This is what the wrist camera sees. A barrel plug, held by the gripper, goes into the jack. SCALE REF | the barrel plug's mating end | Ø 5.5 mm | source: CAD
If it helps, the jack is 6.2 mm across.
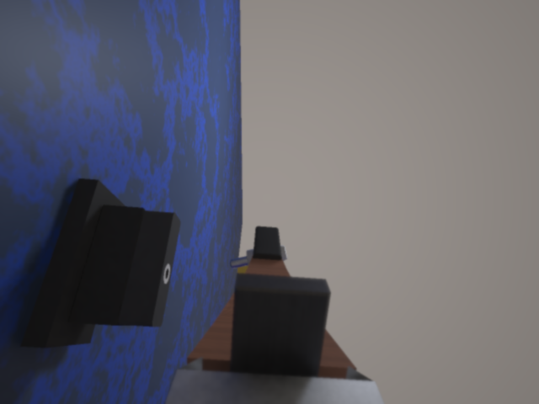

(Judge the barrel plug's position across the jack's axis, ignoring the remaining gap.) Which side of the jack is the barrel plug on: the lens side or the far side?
the lens side
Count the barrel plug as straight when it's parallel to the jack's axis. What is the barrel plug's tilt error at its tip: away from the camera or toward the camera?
The tip is off by 9.0° away from the camera.
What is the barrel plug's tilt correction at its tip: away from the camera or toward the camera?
The tip needs 9.0° toward the camera.
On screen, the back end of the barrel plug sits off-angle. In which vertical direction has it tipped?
Up
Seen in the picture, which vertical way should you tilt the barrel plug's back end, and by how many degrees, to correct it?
Down, 15.4°
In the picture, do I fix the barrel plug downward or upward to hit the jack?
Fix it downward in the picture.
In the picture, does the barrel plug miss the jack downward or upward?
It misses upward in the picture.
